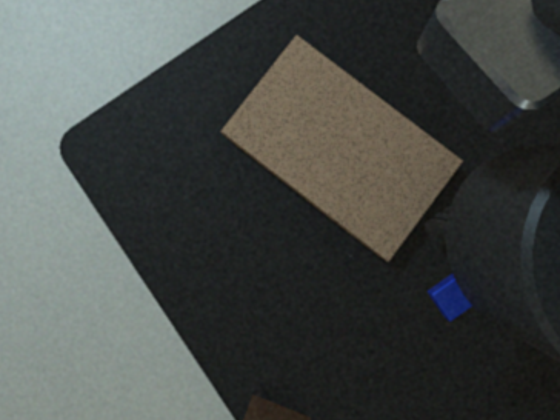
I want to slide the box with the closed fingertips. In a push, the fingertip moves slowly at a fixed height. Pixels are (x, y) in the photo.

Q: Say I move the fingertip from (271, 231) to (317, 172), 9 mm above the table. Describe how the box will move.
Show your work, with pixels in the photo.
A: In the photo, it goes mostly up.
The center of mass is at (338, 147).
The push's line passes through the center of mass.
Pushing up, through the center of mass, slides it with almost no turn.
Answer: It slides along with almost no turn.
